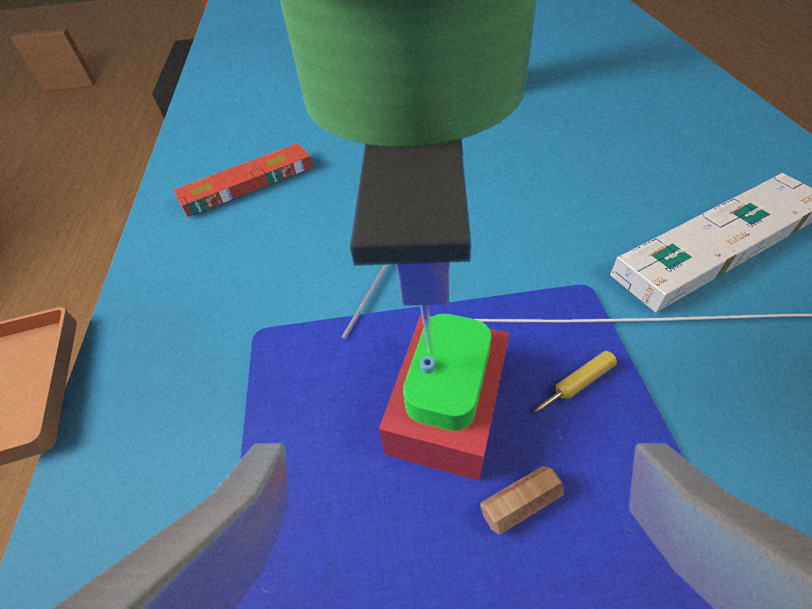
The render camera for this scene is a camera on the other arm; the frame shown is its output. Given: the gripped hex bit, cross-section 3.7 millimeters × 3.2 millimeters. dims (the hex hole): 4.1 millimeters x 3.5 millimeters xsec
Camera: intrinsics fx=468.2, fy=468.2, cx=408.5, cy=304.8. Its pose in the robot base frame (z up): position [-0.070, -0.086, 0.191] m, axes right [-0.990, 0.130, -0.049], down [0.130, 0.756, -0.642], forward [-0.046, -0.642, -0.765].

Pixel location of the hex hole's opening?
(427, 361)
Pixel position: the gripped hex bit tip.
(431, 352)
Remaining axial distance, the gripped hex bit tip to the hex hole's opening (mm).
7.9 mm
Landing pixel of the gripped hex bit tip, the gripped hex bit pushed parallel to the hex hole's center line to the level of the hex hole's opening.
(431, 360)
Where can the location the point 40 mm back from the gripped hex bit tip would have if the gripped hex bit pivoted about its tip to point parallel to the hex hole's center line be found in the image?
(430, 301)
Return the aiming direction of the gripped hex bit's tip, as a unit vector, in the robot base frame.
[-0.08, -0.08, -0.99]
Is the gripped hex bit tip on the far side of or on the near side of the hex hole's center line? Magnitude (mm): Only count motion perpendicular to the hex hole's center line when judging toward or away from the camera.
Far side, 0.8 mm
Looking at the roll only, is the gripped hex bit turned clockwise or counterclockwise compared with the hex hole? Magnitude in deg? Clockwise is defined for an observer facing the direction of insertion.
Hard to tell from this view: somewhere between 19° clockwise and 20° counterclockwise. I'd look again from closer, or from another side.
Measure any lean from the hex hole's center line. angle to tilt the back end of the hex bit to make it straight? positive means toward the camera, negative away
-5°
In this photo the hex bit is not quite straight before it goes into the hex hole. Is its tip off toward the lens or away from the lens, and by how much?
Away from the lens, 5°
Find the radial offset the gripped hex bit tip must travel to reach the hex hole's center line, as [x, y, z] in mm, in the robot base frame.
[2.3, 0.5, 0.0]
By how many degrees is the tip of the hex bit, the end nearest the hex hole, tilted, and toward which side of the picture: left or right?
4° to the right
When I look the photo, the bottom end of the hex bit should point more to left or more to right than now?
left
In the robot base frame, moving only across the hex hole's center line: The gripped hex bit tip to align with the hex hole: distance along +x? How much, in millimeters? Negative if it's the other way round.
+2.3
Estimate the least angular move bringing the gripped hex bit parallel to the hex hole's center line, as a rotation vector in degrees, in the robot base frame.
[5, -5, 0]
